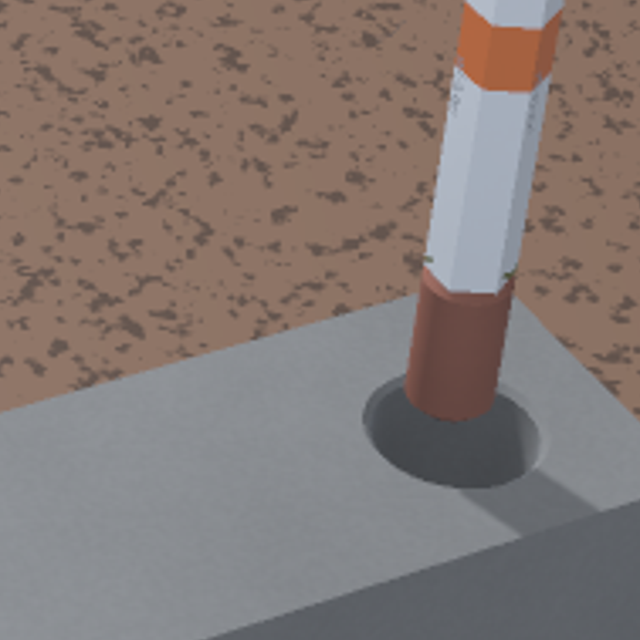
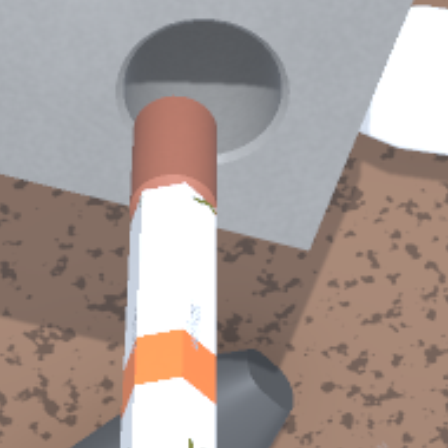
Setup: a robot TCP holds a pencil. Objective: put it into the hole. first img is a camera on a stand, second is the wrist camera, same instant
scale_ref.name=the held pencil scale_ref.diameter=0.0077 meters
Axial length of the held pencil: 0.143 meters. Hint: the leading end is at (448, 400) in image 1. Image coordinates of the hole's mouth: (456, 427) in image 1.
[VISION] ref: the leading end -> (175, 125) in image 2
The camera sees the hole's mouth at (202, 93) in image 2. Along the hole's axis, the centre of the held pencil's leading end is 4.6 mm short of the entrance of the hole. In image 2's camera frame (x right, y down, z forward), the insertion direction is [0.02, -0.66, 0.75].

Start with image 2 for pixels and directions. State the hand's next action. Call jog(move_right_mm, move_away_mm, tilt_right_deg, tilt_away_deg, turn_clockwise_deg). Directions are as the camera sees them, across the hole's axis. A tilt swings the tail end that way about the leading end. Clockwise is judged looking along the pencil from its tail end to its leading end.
jog(2.4, -0.4, 0, 0, 0)
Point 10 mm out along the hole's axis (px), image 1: (471, 337)
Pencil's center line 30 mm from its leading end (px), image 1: (495, 113)
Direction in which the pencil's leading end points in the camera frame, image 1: [-0.06, 0.81, 0.59]
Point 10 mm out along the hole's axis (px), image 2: (201, 155)
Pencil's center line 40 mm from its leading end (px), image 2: (168, 407)
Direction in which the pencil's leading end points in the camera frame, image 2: [0.02, -0.66, 0.75]
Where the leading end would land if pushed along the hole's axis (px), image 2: (176, 97)
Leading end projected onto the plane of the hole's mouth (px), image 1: (441, 441)

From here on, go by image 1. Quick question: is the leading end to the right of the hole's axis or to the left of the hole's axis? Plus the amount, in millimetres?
Left, 1.1 mm

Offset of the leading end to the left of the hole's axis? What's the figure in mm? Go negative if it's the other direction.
1.1
